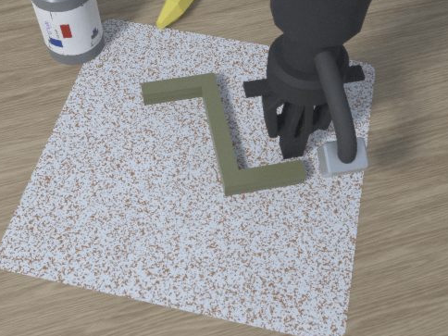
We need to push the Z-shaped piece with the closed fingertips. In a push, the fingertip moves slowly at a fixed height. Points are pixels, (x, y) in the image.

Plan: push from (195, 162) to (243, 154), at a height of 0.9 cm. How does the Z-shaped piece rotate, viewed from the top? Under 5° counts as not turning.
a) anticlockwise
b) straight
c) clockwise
a
